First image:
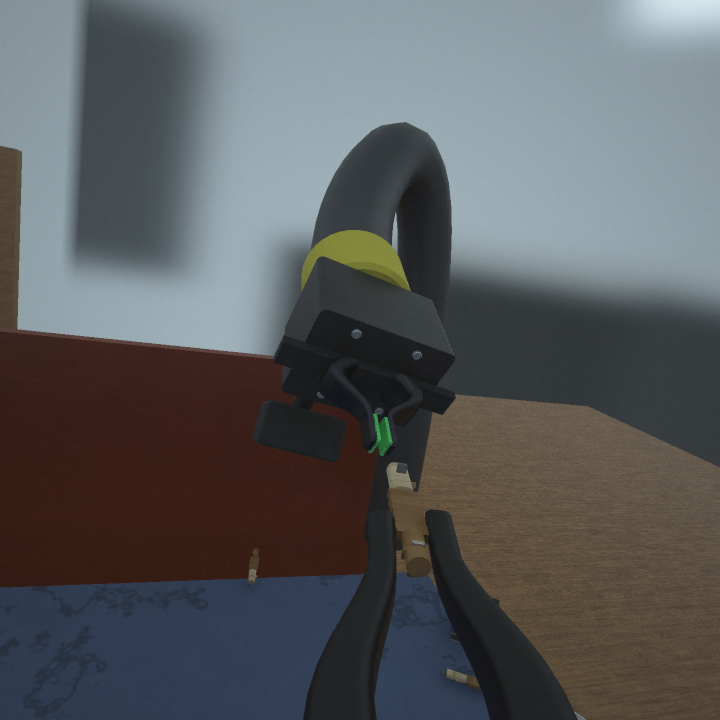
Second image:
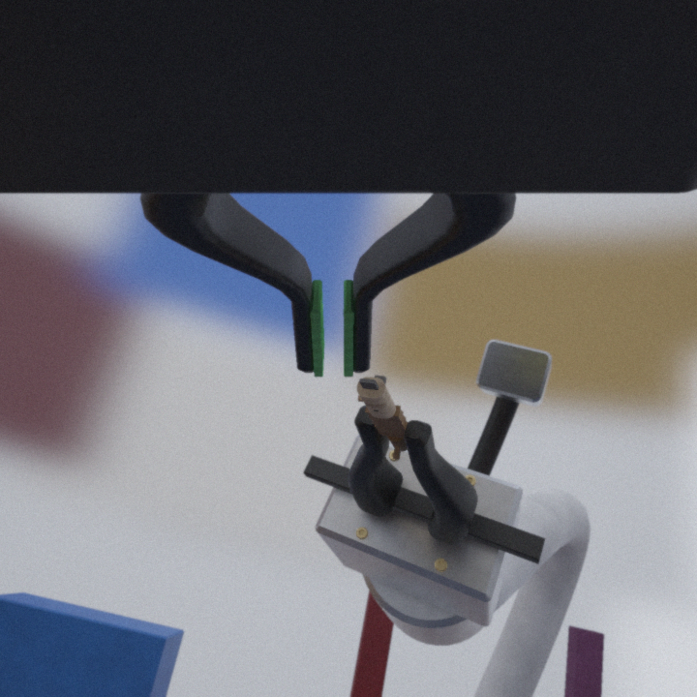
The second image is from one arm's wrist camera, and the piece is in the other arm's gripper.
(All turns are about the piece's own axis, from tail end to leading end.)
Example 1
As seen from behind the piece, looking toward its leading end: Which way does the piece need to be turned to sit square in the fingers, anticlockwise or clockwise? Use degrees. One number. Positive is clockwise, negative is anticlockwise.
-10.4
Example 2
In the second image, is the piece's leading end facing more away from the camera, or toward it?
Toward
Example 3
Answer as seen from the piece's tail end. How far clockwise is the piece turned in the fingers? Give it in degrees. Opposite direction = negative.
10.4
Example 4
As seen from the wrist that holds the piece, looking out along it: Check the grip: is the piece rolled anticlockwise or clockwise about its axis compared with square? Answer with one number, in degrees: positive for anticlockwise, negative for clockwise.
-10.4
